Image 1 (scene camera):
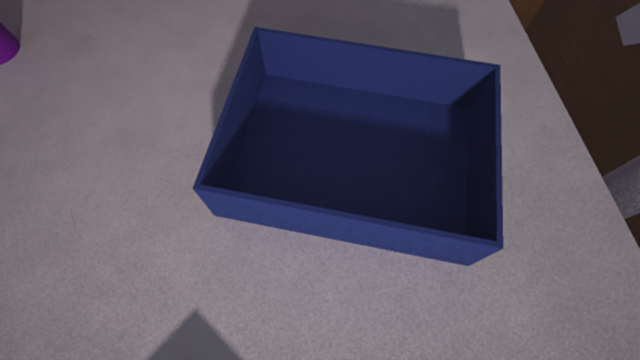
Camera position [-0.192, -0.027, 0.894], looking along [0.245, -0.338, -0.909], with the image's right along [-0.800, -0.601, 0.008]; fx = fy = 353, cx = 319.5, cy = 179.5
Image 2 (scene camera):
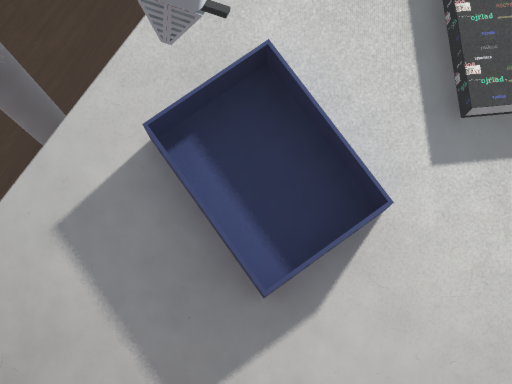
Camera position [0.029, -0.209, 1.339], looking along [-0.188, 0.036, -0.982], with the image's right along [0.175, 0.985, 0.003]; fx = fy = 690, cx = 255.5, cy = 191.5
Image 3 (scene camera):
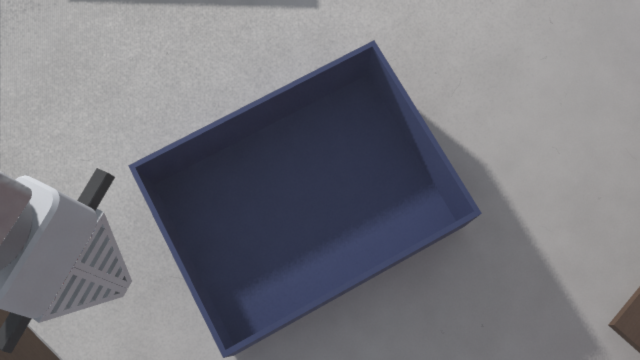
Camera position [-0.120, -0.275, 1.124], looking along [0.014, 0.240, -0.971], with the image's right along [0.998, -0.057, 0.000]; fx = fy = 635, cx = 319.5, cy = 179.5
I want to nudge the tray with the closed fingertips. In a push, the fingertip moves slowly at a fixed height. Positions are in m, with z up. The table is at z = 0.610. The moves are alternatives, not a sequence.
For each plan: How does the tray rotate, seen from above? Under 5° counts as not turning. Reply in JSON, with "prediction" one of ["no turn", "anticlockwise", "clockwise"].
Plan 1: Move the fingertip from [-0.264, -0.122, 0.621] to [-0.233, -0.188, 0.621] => {"prediction": "anticlockwise"}
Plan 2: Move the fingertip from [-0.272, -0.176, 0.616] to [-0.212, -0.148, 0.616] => {"prediction": "clockwise"}
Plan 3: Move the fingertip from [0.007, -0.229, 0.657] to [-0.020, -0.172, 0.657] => {"prediction": "anticlockwise"}
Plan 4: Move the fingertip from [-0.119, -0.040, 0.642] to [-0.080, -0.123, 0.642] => {"prediction": "clockwise"}
